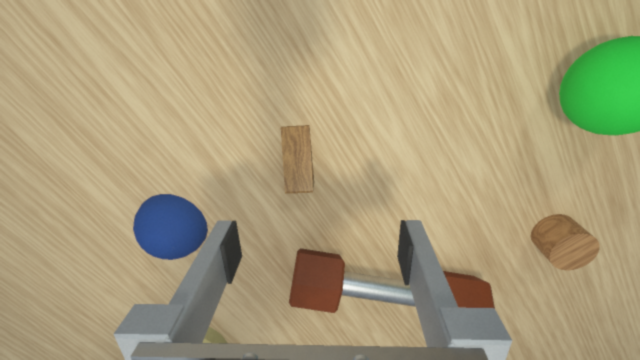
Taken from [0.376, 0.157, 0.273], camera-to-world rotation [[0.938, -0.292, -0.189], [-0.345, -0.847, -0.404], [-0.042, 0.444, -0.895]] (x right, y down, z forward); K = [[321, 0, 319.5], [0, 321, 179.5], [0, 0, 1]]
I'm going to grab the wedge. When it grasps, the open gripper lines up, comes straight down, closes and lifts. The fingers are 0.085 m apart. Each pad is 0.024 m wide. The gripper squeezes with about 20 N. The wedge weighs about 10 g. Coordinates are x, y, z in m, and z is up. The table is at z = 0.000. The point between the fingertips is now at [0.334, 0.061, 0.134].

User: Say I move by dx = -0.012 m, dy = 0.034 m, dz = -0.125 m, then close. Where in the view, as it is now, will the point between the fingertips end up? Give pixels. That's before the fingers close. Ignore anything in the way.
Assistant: [298, 121]

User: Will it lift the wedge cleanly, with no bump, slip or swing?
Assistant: No.

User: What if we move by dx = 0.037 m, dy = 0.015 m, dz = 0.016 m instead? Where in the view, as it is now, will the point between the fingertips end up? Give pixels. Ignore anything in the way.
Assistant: [381, 214]

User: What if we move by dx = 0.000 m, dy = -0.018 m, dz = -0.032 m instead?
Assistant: [330, 229]

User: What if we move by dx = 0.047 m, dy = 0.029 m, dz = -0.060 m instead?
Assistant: [376, 126]

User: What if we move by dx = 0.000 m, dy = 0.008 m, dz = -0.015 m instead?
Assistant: [314, 211]
